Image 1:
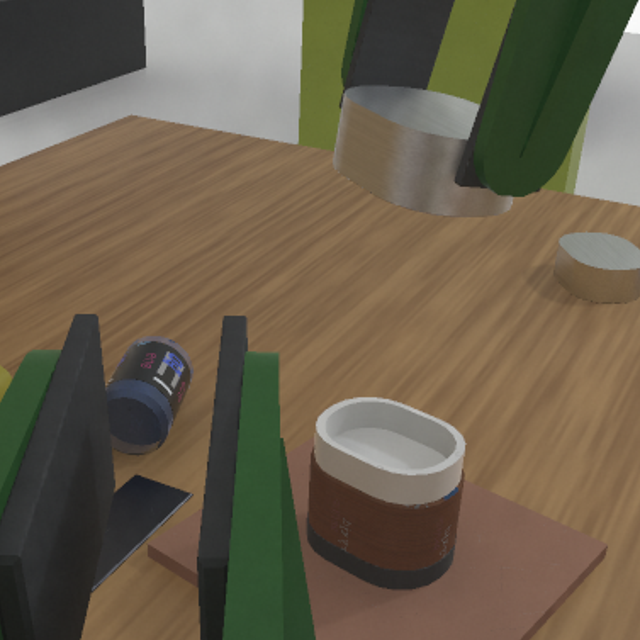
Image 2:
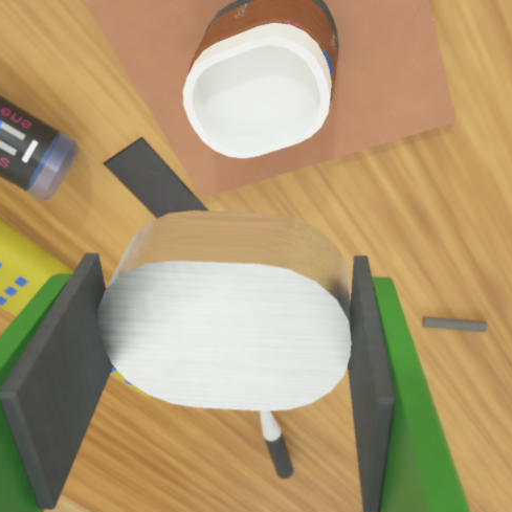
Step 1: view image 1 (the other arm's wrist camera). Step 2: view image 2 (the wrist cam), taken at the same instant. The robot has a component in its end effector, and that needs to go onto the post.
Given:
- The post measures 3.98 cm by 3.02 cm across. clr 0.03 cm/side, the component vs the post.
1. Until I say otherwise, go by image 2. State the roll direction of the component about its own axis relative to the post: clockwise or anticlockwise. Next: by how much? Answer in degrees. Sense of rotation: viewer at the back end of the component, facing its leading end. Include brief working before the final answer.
Across its leading end, its midline runs from (126, 283) to (349, 292)
Matched to the post, that would run from (140, 315) to (344, 257)
So it's rolled about 22° clockwise
Final answer: Clockwise, 22°

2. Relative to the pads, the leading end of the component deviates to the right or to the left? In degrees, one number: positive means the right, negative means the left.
3

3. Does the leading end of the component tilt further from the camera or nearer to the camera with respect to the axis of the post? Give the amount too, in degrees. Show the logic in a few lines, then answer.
Leading end at (236, 287)
10 mm back along its center line: (229, 321)
If it were straight, that would be at (228, 326)
The difference has a component of 4.4 px nearer to the camera
At about 3.73 px/mm, that's 4.4 / 3.73 = 1.2 mm
Its back end leans asin(1.2 / 10) = 7° that way, so its leading end points further from the camera
Final answer: Further, 7°

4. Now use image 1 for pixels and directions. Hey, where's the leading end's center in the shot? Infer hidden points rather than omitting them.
(420, 183)

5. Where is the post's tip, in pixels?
(389, 433)

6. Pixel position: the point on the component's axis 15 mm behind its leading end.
(434, 115)

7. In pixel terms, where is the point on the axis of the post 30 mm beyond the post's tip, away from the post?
(399, 331)

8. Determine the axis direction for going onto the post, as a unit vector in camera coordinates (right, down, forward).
[-0.02, 0.85, 0.53]

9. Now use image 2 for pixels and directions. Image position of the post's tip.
(255, 102)

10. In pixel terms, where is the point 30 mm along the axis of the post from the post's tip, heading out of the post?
(238, 162)

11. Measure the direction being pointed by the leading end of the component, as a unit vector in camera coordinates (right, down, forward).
[0.07, -0.63, 0.77]

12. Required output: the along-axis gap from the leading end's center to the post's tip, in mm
69.8 mm

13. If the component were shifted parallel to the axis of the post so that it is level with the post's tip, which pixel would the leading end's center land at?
(277, 112)

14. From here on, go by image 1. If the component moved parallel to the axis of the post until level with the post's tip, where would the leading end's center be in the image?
(393, 447)

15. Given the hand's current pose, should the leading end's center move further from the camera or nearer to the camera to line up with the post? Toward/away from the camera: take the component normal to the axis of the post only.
Further

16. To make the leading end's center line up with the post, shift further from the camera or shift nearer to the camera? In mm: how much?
Further, 6.2 mm

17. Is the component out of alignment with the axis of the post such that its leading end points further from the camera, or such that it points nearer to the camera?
Nearer

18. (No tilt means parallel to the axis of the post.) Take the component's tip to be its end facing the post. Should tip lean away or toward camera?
away

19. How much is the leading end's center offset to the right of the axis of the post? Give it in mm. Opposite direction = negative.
1.2

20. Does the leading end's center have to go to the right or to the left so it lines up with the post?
Left
